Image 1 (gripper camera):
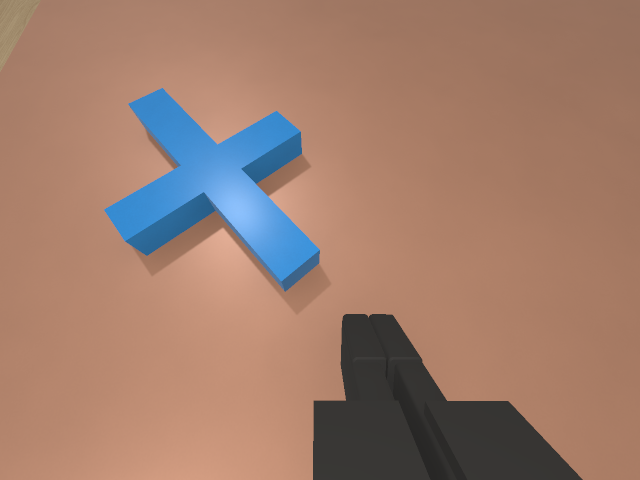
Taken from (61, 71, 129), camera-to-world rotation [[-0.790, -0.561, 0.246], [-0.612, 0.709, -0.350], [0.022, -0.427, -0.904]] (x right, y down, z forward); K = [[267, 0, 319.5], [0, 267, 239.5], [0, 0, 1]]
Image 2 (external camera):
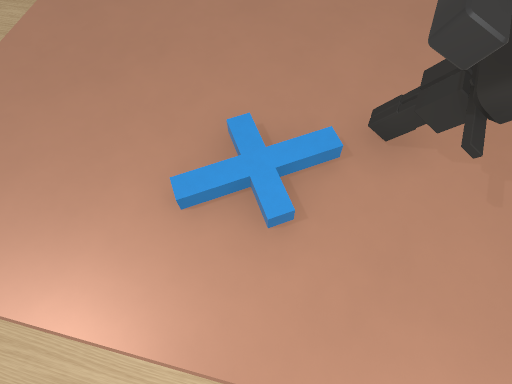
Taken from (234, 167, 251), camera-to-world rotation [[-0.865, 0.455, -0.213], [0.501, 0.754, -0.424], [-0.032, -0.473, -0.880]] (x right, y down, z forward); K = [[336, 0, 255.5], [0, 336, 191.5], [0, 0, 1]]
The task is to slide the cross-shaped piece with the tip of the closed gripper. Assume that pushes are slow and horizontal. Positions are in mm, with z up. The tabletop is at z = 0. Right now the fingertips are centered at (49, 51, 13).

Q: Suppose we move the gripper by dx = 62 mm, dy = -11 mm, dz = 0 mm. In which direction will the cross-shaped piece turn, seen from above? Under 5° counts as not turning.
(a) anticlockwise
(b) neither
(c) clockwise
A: b
